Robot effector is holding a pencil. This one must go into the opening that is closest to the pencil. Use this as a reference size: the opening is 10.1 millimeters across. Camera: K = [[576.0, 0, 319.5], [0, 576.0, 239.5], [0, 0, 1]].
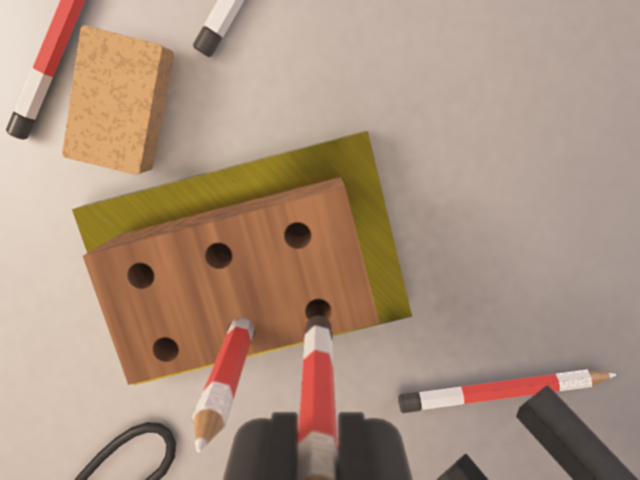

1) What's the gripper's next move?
It's lined up and straight, so push it straight in.
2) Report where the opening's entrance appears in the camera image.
[318, 311]
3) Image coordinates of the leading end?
[318, 327]
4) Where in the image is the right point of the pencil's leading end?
[329, 327]
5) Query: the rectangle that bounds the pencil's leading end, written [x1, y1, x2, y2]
[308, 317, 328, 337]
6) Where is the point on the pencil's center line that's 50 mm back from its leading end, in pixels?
[318, 395]
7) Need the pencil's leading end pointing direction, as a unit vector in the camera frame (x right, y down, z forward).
[0.00, -0.20, 0.98]
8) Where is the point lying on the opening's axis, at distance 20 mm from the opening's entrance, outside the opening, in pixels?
[318, 330]
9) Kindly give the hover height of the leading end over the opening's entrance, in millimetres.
17 mm
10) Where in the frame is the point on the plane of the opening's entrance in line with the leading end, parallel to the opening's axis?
[318, 310]
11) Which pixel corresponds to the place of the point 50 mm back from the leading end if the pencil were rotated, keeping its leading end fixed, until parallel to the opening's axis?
[319, 395]
